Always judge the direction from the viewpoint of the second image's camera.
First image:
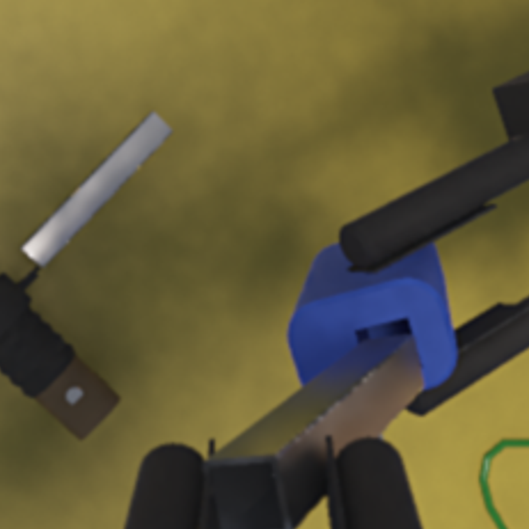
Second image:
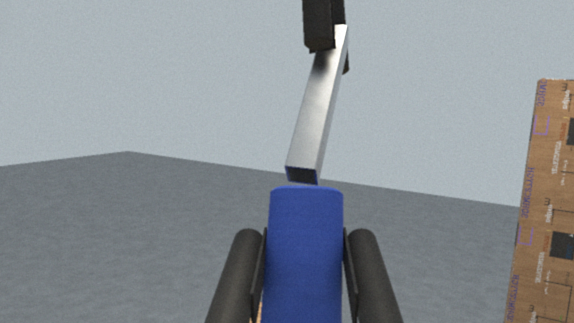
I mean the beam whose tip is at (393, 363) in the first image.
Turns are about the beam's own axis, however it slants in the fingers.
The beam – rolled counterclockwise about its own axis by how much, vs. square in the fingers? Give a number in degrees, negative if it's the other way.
-11
